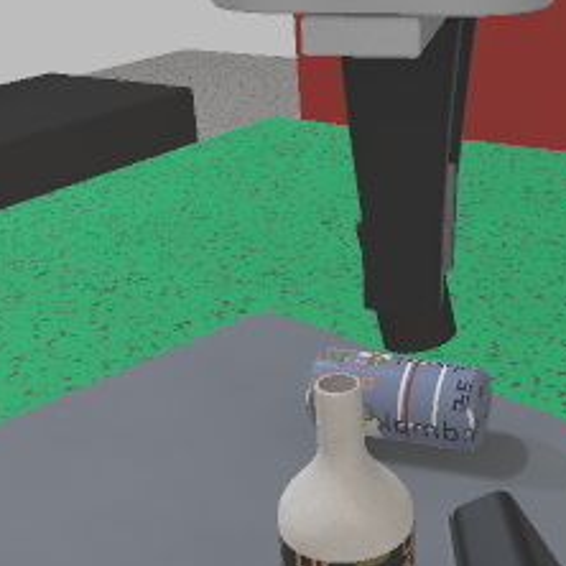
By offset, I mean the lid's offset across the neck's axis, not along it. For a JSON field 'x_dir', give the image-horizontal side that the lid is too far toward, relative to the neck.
right
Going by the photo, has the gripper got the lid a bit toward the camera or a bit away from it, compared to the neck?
A bit away from the camera, 6.8 mm.
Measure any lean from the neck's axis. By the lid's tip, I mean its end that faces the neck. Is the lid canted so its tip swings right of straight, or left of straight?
Right
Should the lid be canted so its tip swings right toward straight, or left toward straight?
Left
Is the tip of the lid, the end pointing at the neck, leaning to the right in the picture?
Yes
